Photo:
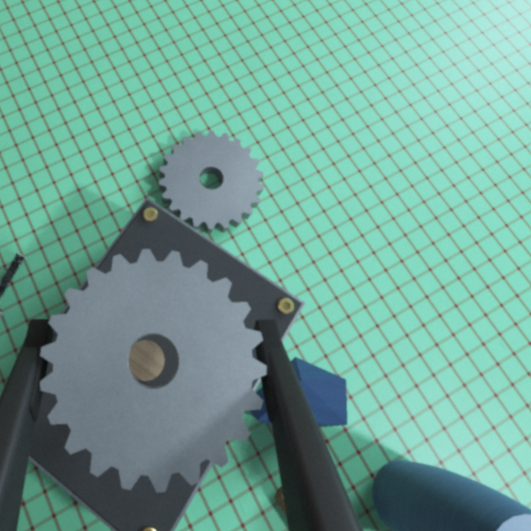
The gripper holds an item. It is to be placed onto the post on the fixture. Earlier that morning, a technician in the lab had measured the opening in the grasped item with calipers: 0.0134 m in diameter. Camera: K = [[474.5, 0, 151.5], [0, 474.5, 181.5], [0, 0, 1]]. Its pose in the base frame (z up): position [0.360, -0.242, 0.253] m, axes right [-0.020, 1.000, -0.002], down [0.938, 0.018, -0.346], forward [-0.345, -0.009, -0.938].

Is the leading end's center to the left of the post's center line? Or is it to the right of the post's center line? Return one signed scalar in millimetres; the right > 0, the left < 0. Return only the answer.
2.6
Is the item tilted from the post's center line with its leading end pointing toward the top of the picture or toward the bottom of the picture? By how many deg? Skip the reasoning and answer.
0.0°
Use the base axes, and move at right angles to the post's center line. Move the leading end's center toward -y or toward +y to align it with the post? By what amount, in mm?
-y, 2.6 mm
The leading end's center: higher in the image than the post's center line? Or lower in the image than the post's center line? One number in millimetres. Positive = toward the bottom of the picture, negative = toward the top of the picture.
-0.1
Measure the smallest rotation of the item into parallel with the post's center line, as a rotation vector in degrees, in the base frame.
[0, 0, 0]
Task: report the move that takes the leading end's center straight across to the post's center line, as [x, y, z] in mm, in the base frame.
[0.2, -2.6, 0.0]
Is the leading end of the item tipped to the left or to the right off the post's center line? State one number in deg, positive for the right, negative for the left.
0.0
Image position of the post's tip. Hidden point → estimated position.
x=145, y=360
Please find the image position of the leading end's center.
x=152, y=360
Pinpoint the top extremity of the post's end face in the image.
x=145, y=340
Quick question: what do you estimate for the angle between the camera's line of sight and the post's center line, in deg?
0.9°
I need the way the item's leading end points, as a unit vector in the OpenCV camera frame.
[0.00, 0.35, 0.94]
